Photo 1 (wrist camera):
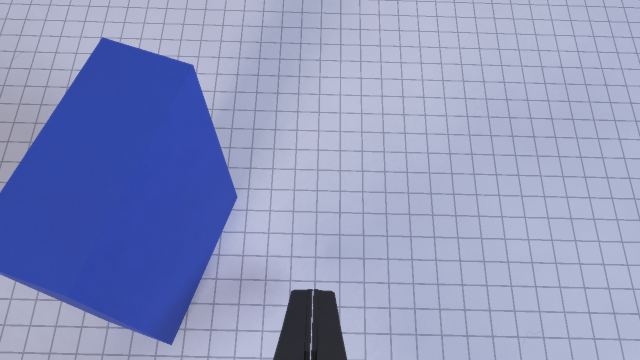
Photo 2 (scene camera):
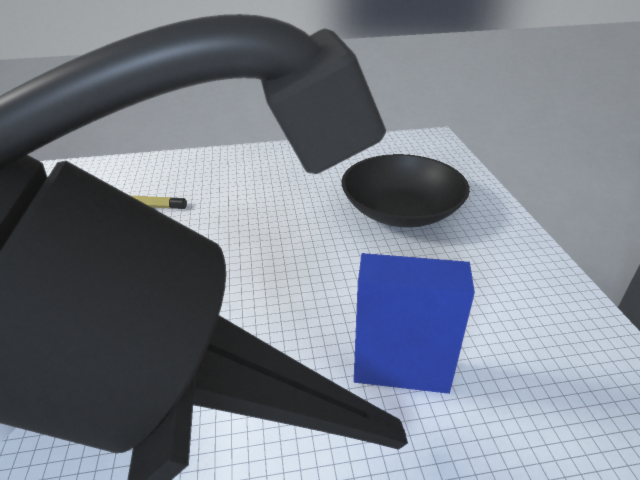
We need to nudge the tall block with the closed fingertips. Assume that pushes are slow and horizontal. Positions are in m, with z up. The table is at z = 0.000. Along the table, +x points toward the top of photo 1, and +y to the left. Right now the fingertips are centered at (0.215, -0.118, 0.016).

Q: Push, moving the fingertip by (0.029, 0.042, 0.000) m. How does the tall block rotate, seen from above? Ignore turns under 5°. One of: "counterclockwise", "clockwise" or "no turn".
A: counterclockwise

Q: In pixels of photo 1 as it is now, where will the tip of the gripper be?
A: (182, 204)

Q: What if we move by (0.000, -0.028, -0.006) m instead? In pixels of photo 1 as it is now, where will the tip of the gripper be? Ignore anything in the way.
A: (402, 300)
